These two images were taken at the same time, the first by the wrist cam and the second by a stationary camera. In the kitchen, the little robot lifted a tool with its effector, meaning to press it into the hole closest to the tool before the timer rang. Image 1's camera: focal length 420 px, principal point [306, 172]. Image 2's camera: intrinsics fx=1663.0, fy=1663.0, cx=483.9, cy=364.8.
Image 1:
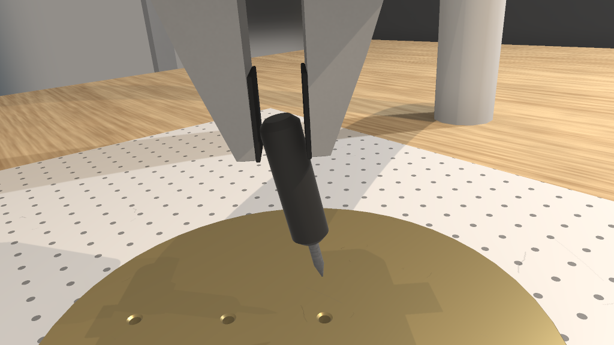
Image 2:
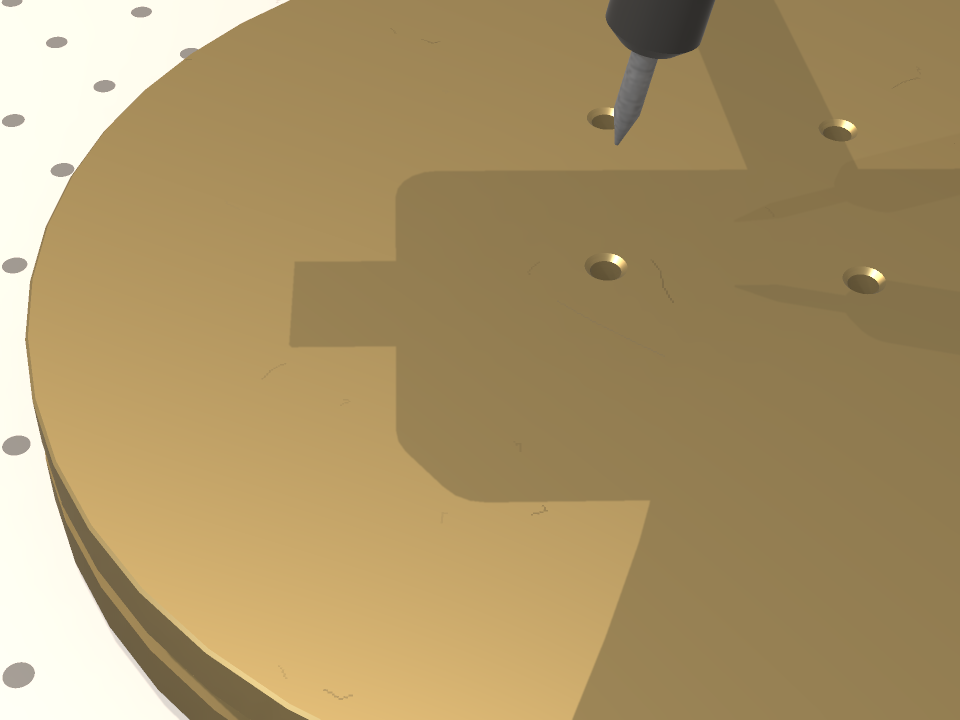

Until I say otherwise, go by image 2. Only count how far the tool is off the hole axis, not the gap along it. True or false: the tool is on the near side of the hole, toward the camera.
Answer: False
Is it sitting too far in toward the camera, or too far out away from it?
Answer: Too far out away from it
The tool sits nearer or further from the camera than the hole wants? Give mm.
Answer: Further, 1.6 mm.
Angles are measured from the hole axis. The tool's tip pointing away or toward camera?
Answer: toward
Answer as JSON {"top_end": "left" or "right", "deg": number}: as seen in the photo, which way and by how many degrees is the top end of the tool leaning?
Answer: {"top_end": "right", "deg": 10}
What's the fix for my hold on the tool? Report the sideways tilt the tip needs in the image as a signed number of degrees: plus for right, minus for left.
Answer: 10°
